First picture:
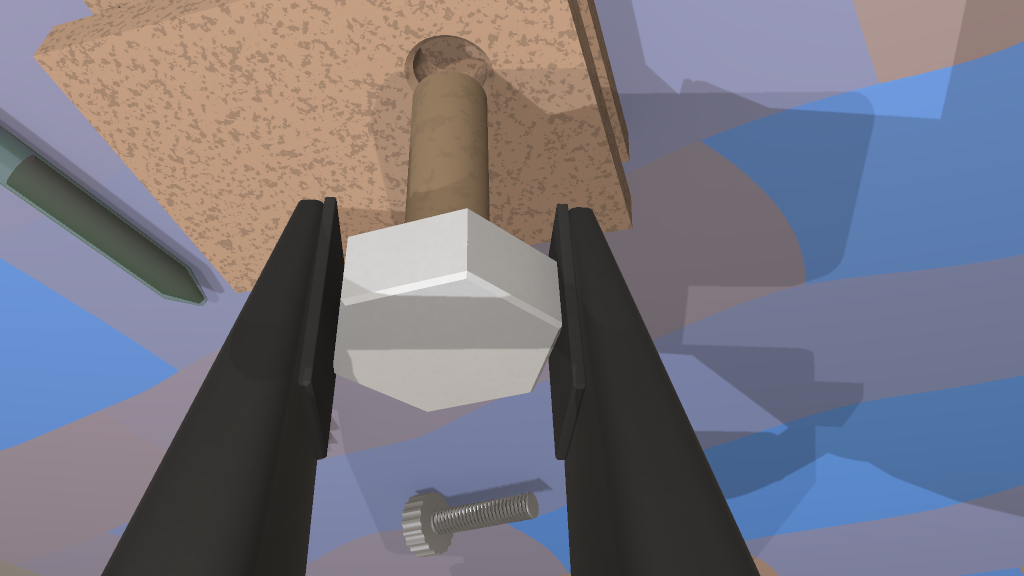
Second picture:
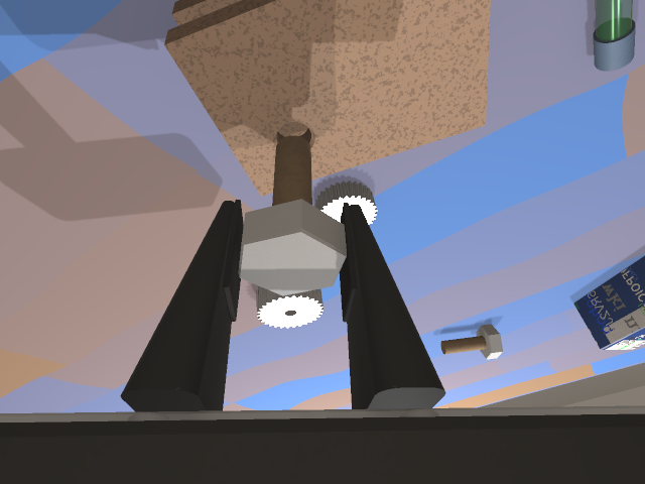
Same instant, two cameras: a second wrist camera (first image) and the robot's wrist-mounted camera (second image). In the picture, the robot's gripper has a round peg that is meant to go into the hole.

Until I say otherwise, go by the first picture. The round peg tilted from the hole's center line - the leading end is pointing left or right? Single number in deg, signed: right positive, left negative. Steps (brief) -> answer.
Leading end at (449, 101)
30 mm back along its center line: (446, 275)
If it were straight, that would be at (421, 272)
The difference has a component of 25.2 px right
At about 9.04 px/mm, that's 25.2 / 9.04 = 2.8 mm
Its back end leans asin(2.8 / 30) = 5° that way, so its leading end points left
=> -5

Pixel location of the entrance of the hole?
(449, 74)

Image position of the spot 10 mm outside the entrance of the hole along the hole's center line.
(441, 121)

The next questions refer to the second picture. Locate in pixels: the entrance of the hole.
(294, 139)

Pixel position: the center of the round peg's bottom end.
(293, 150)

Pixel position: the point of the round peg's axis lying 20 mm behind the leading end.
(292, 200)

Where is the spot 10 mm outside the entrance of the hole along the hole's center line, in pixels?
(297, 161)

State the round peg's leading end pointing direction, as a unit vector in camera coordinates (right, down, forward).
[-0.03, -0.78, 0.62]

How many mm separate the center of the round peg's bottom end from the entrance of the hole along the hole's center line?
5.4 mm

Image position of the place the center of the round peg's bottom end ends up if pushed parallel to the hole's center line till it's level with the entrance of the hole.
(292, 138)

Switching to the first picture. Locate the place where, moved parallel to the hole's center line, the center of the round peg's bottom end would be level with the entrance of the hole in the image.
(454, 76)
